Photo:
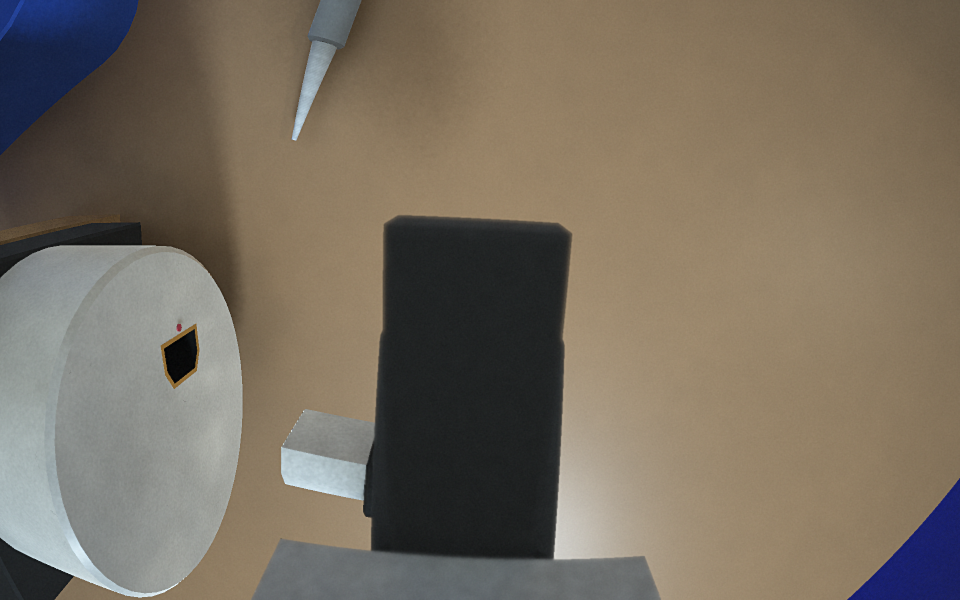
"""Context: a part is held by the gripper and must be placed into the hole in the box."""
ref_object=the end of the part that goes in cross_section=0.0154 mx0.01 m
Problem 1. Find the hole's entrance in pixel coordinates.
(182, 357)

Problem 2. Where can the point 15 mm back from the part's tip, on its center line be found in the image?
(366, 463)

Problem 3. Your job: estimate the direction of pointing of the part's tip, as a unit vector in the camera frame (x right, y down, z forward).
[-0.98, -0.17, -0.07]

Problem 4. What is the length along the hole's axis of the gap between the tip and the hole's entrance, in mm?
40.0 mm

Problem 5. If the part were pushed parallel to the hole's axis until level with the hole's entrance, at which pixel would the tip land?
(131, 422)

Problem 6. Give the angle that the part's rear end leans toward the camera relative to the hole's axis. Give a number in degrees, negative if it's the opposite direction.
-5

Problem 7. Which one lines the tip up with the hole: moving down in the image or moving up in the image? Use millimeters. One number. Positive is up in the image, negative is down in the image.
17.3

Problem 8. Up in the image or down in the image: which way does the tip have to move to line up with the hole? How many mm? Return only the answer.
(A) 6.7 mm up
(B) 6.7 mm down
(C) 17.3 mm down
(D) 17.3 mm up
D

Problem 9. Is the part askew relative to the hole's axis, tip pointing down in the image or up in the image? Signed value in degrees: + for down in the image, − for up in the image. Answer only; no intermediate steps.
-6

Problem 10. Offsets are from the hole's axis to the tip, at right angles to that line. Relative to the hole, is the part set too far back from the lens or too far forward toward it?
Too far forward toward the lens, 19.8 mm.
